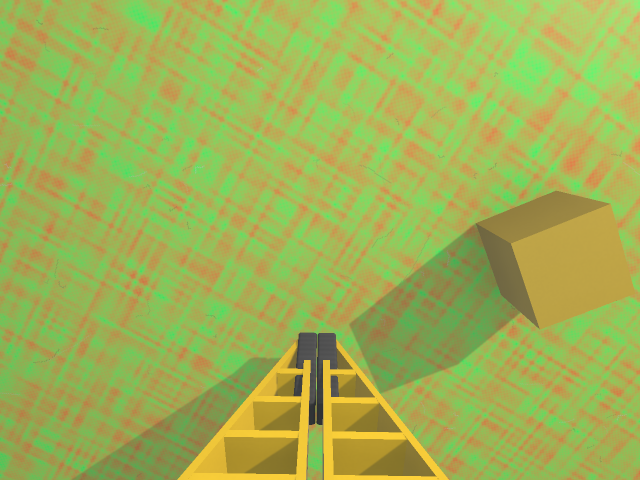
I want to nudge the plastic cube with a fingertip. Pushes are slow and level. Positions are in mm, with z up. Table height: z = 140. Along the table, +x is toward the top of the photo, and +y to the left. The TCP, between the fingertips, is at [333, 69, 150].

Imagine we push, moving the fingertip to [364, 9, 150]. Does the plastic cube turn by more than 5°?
Yes

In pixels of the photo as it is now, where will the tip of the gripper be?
[516, 247]

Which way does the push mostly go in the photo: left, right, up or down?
right

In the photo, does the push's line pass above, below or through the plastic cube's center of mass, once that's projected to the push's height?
Above it
